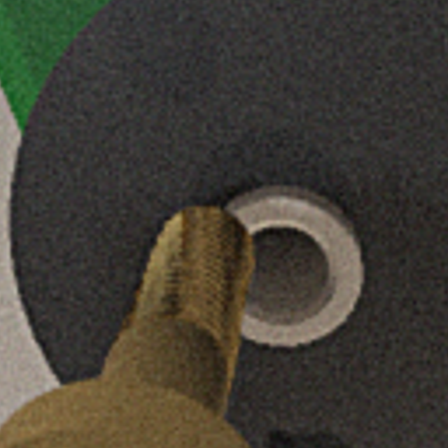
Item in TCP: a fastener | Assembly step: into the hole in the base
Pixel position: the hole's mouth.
x=280, y=273
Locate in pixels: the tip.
x=206, y=249
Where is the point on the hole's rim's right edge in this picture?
x=328, y=283
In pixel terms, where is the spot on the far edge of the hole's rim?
x=270, y=316
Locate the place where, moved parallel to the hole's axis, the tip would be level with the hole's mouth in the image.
x=212, y=228
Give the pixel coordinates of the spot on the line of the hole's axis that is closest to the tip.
x=277, y=296
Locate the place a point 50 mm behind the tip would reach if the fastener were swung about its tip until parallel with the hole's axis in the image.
x=159, y=402
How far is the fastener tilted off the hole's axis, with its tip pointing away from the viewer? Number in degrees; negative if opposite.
0
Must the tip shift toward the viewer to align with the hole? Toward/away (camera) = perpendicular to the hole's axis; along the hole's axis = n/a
no
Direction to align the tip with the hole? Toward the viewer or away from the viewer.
away
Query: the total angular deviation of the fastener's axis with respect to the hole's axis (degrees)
0 degrees
